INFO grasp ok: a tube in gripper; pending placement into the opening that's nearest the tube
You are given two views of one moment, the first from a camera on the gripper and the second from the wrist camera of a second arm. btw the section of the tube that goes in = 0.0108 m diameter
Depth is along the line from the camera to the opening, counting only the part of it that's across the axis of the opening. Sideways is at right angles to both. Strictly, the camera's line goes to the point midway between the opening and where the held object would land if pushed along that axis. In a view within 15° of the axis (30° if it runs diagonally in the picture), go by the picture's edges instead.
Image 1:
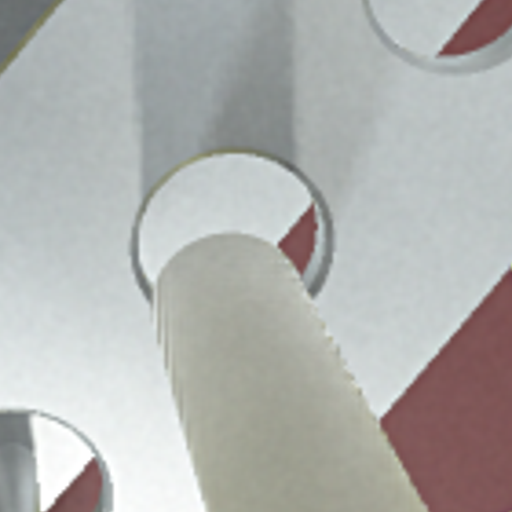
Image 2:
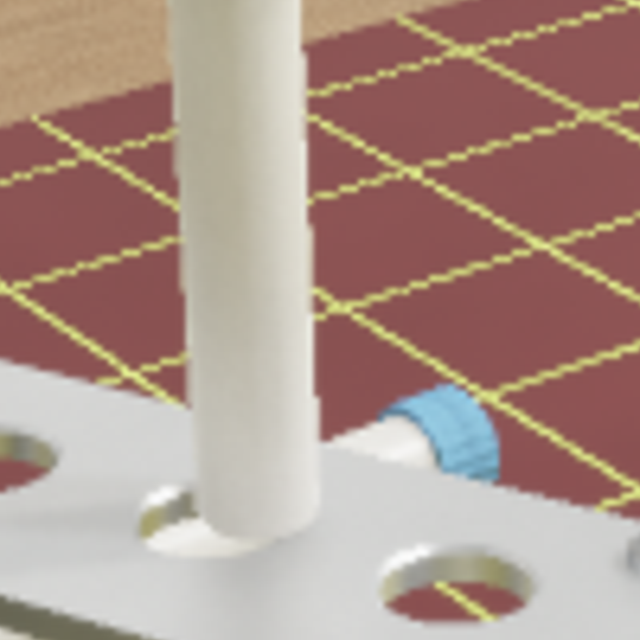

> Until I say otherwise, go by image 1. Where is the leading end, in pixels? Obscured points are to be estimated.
(226, 300)

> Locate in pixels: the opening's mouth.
(233, 245)

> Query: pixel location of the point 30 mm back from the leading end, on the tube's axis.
(296, 476)

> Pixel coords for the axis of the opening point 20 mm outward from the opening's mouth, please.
(277, 345)

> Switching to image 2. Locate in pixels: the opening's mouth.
(211, 518)

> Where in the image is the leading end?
(258, 515)

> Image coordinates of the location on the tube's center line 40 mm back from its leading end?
(237, 85)

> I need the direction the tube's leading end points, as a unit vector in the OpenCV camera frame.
[0.04, 0.84, 0.54]

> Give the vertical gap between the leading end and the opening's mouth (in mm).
0 mm

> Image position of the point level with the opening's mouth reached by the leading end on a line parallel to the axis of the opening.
(258, 516)

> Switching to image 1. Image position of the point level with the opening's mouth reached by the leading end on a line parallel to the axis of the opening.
(225, 299)

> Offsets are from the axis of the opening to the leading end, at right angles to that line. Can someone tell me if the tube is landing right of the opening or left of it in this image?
It's landing left of it.

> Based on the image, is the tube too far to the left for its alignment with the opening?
Yes

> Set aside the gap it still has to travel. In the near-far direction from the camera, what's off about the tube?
It's too far from the camera.

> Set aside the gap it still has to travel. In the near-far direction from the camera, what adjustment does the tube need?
Move it nearer the camera.

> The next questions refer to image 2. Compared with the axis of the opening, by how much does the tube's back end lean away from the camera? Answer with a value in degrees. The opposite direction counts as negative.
0

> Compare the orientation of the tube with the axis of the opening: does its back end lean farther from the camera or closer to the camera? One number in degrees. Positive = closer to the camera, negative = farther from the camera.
0
